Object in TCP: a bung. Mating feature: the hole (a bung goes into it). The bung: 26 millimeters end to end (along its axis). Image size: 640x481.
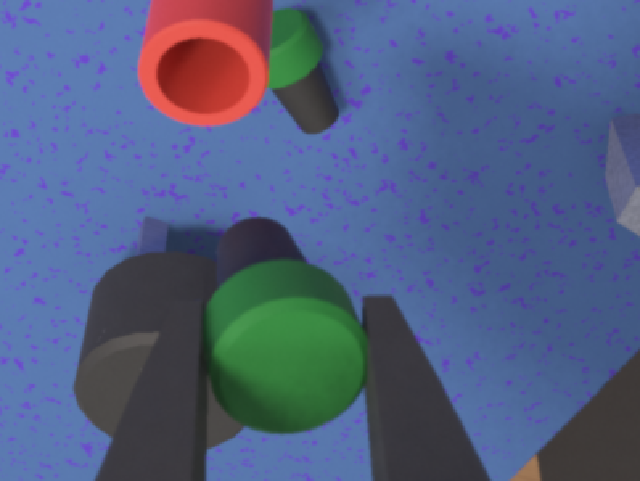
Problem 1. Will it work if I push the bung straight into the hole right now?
Not yet. Swing the bung's back end 9° to the left and 16° away from the viewer, pivoting on its tip. Move the bung 8.9 mm to the left and 6.1 mm toward the viewer. Then push it straight in.
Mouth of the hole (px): [202, 76]
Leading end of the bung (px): [255, 251]
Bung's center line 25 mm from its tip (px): [290, 367]
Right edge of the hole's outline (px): [249, 81]
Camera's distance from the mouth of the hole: 16.7 cm
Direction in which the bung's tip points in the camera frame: [-0.09, -0.44, 0.89]
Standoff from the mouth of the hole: 26.1 mm
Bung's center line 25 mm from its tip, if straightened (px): [244, 415]
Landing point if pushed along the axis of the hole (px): [264, 118]
